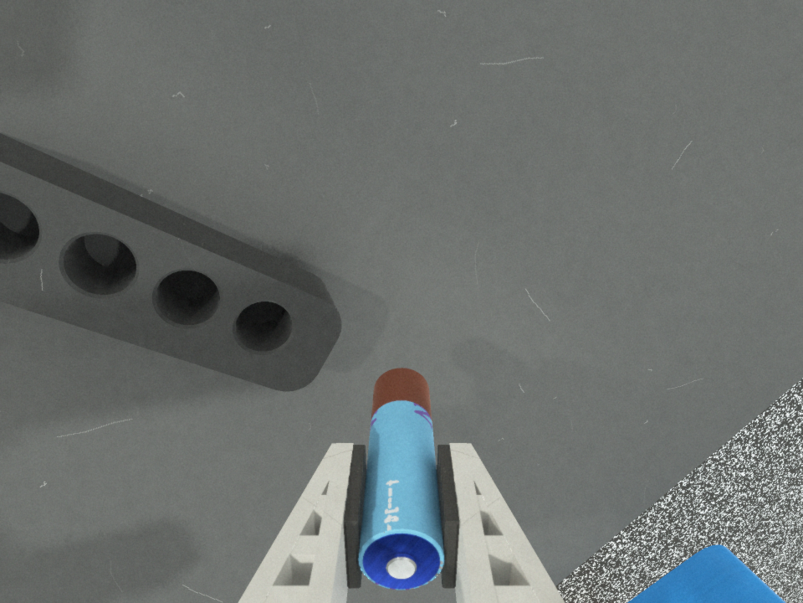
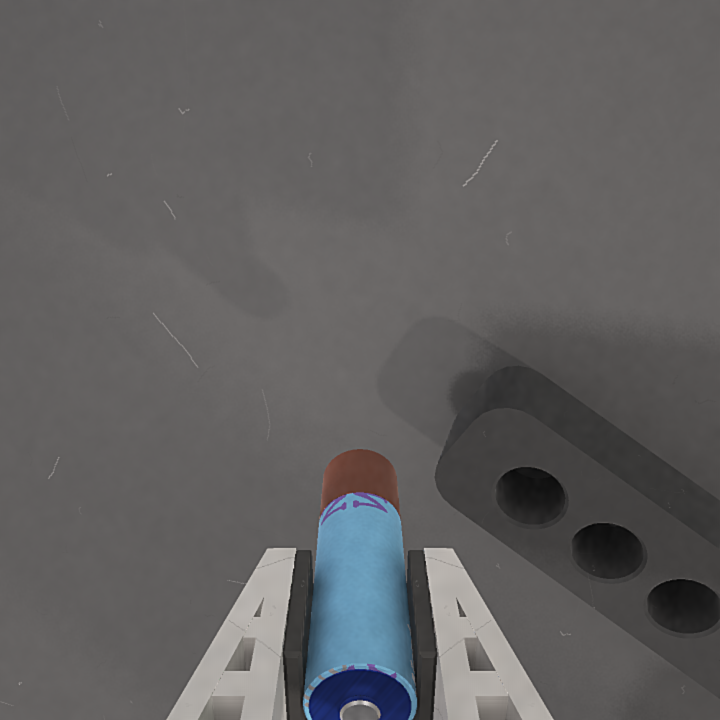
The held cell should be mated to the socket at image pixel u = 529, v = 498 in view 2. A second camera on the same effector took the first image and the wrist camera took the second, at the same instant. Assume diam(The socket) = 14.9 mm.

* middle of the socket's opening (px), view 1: (264, 328)
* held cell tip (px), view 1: (401, 390)
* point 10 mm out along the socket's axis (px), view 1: (267, 345)
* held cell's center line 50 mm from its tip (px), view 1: (401, 562)
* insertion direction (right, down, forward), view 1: [-0.30, -0.38, 0.87]
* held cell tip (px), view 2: (360, 479)
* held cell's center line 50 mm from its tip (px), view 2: (360, 707)
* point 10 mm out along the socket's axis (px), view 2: (525, 526)
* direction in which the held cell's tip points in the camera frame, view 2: [0.00, -0.40, 0.91]
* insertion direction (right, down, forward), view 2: [0.30, -0.39, 0.87]
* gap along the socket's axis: 21.8 mm
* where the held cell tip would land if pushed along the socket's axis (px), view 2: (389, 426)
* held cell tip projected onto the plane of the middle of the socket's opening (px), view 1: (379, 351)

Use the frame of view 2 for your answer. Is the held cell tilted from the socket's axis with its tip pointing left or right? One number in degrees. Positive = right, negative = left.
-17

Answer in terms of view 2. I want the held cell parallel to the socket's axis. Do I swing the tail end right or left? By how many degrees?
left, 17°

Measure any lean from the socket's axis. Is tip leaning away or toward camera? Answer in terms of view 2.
away

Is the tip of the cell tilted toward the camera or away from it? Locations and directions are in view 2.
away

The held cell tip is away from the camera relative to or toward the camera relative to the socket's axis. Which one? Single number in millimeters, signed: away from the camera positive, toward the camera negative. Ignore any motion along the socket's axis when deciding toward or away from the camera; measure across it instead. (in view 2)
-5.6

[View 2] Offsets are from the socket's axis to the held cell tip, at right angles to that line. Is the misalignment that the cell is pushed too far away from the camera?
No

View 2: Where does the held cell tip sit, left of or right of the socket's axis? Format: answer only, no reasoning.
left

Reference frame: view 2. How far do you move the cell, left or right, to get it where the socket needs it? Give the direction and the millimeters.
33.4 mm right
